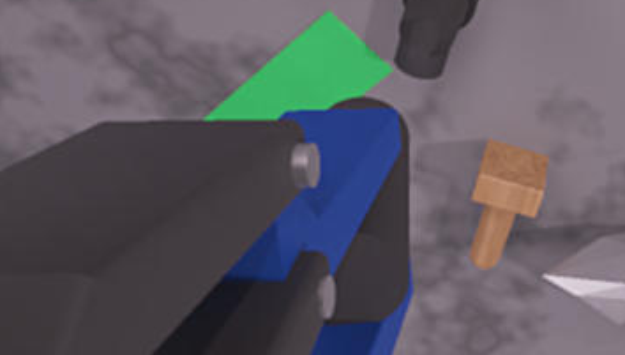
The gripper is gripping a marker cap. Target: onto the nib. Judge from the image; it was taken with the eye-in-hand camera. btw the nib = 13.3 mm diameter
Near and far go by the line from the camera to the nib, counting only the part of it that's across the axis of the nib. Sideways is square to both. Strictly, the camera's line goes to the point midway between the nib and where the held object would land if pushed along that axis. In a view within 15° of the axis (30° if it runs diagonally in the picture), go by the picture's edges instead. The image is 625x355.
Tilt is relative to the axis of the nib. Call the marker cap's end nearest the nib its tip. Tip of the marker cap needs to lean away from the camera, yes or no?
No
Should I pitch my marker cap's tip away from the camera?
No.
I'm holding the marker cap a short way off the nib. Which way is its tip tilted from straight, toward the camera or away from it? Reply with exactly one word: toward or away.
away
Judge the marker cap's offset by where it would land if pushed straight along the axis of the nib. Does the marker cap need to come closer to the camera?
Yes.
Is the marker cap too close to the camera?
No.
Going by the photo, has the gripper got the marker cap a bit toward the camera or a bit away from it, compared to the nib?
A bit away from the camera, 2.1 mm.
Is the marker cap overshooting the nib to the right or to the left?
left
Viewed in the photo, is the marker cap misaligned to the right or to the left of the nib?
Left
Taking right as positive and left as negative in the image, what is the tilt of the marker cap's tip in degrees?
-8.4°
